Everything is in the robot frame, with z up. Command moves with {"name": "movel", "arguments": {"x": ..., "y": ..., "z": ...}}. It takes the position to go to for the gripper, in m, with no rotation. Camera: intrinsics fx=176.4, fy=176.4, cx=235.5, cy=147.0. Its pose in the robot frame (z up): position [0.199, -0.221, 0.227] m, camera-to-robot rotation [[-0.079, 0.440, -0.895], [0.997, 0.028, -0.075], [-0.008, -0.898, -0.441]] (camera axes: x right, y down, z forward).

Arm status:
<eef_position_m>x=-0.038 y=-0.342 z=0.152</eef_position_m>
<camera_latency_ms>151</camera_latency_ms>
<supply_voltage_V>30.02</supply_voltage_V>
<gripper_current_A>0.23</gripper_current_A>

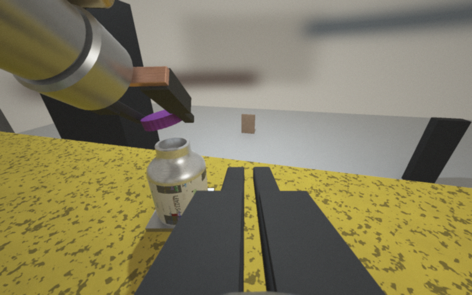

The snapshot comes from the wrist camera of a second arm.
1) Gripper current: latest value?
0.23 A
